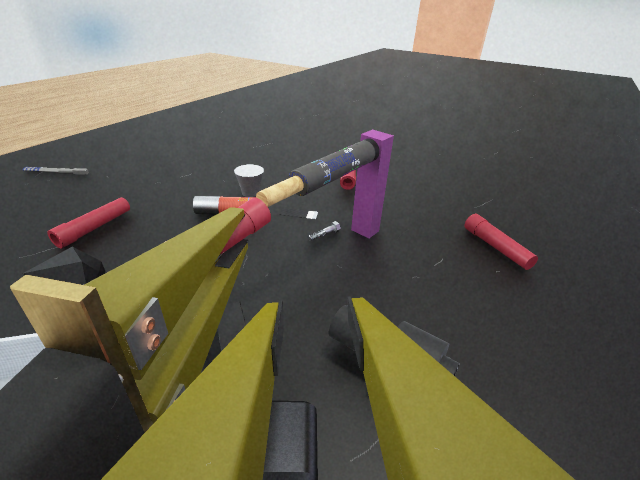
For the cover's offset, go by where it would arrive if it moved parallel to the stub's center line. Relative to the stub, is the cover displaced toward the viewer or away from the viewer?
Toward the viewer
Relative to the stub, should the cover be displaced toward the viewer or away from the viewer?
Away from the viewer
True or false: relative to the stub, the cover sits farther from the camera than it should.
False
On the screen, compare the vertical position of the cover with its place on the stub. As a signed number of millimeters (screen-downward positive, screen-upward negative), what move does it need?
-5 mm
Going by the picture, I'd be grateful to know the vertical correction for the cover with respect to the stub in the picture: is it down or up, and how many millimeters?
Up, 5 mm
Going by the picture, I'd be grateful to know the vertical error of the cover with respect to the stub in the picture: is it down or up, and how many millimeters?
Down, 5 mm
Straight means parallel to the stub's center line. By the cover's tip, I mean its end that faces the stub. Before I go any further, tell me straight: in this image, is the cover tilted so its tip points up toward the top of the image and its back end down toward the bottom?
Yes
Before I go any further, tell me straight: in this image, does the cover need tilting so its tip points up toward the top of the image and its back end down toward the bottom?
No
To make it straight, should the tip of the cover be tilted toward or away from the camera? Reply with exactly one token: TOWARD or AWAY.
AWAY
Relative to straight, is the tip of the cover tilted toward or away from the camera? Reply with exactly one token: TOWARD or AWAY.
TOWARD
